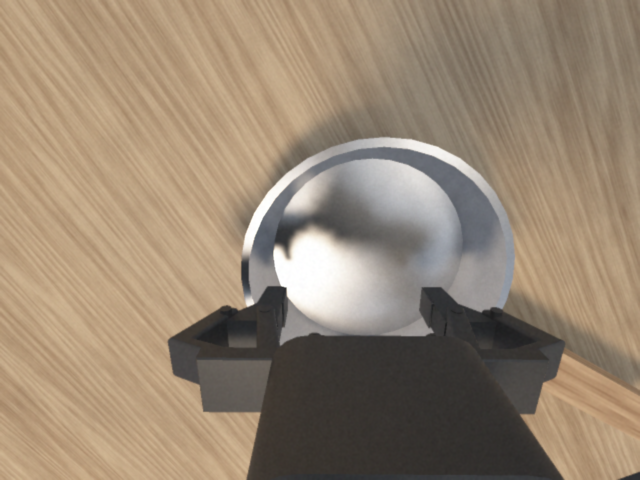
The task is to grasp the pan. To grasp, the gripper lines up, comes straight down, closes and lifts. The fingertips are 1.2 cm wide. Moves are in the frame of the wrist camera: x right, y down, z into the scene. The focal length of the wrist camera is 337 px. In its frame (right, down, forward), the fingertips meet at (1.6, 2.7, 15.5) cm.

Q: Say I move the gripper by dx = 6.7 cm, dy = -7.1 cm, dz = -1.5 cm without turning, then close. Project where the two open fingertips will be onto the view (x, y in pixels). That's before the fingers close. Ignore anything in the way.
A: (445, 133) and (592, 134)

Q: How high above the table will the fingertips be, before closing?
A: 2.2 cm

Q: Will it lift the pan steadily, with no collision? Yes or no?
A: No
